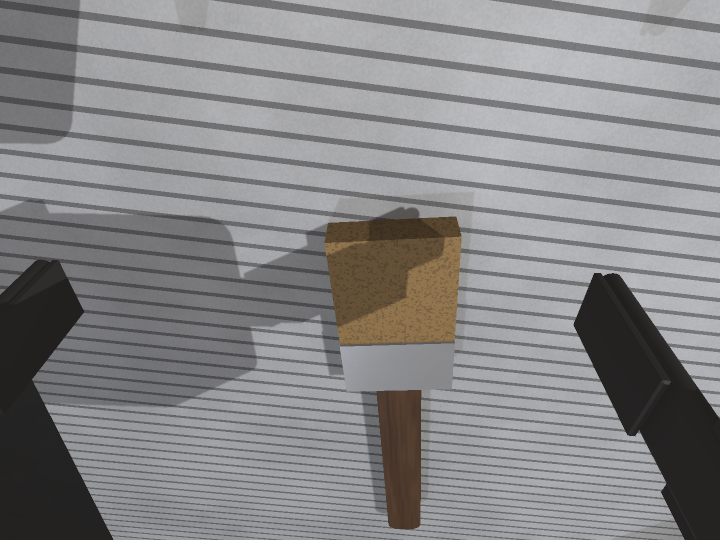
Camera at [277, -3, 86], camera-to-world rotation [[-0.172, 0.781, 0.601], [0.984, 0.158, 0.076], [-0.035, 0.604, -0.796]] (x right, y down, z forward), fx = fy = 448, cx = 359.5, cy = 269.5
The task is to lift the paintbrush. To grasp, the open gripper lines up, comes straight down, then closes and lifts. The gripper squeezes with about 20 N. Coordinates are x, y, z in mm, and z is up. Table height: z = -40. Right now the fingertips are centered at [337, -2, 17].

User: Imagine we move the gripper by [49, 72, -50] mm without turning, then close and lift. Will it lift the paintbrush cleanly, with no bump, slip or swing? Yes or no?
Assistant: No

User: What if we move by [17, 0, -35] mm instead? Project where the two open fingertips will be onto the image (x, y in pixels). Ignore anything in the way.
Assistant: [150, 255] and [510, 263]

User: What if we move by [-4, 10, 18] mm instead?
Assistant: [74, 343] and [691, 361]

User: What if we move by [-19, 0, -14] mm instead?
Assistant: [91, 172] and [600, 182]
